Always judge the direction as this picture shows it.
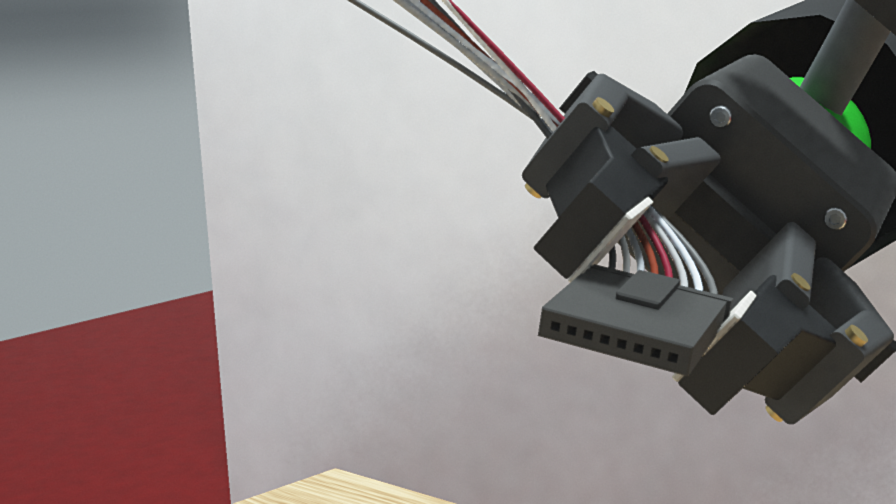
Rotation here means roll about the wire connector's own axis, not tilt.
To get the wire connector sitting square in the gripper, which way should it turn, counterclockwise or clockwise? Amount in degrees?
Clockwise, 31°
